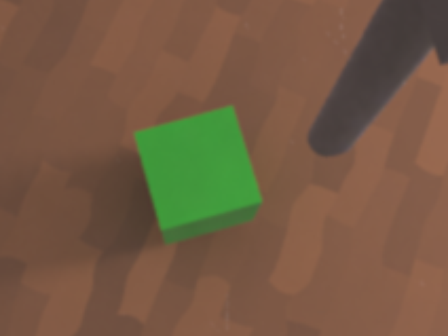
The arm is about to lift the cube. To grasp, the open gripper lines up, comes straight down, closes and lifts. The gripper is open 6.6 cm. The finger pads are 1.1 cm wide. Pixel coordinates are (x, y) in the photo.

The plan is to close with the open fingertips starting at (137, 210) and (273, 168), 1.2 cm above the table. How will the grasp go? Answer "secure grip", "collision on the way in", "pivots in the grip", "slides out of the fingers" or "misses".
secure grip
